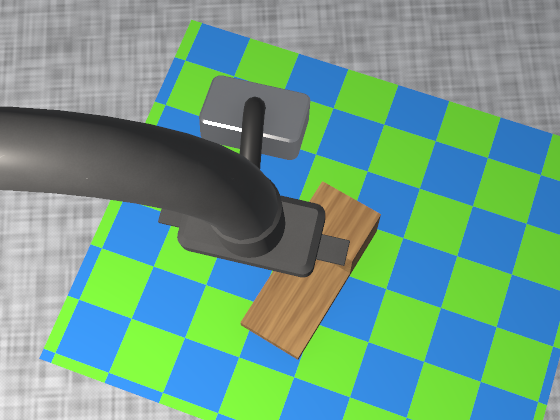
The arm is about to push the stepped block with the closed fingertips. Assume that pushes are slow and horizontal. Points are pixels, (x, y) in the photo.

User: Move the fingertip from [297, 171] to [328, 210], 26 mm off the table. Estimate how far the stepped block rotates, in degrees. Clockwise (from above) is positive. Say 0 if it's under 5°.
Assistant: 19
